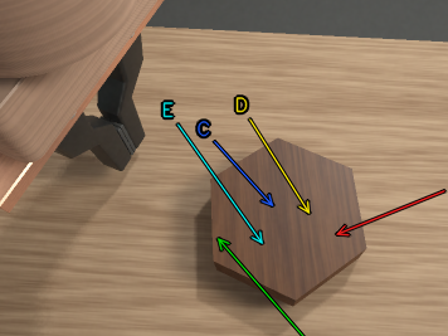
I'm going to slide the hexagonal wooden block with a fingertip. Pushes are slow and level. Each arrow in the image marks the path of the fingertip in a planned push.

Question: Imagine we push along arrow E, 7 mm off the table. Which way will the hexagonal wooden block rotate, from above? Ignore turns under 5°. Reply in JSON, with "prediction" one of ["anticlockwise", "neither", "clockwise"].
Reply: {"prediction": "anticlockwise"}
